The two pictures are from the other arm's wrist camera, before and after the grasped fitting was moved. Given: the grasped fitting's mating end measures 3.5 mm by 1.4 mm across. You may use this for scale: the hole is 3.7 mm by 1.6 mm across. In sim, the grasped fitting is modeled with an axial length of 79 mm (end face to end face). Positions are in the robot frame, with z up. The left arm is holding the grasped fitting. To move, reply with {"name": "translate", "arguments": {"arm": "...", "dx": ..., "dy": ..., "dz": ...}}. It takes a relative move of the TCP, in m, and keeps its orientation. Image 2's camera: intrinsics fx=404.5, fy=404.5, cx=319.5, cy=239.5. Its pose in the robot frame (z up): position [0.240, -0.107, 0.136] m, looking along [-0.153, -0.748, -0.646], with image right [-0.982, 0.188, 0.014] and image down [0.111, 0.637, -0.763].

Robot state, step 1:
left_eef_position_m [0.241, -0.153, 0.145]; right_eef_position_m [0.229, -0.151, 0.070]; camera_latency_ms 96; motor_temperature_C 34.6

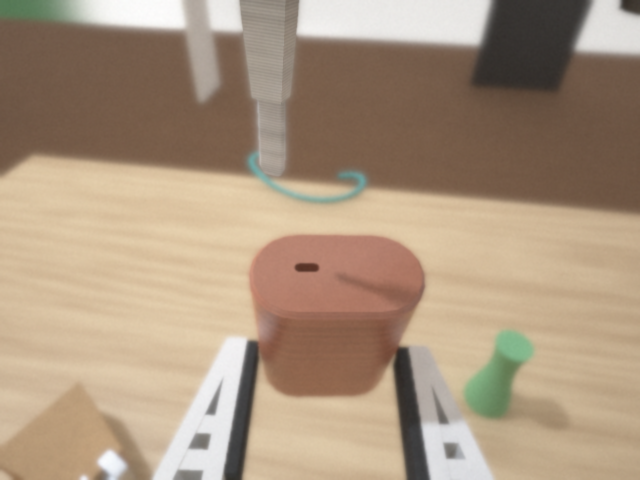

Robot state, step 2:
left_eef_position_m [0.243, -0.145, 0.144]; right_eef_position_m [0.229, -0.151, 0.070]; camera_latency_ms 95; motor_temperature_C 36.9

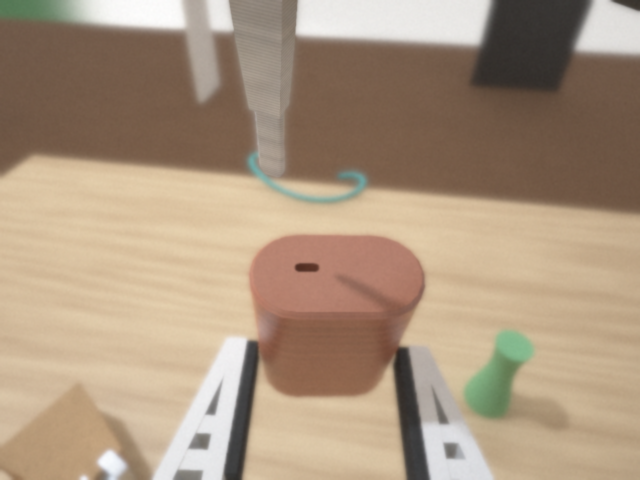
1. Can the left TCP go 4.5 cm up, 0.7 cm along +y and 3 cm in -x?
{"name": "translate", "arguments": {"arm": "left", "dx": -0.030, "dy": 0.007, "dz": 0.045}}

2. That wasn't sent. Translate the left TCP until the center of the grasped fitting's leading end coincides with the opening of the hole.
{"name": "translate", "arguments": {"arm": "left", "dx": -0.004, "dy": 0.003, "dz": -0.015}}

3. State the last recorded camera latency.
95 ms

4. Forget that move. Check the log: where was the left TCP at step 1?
[0.241, -0.153, 0.145]
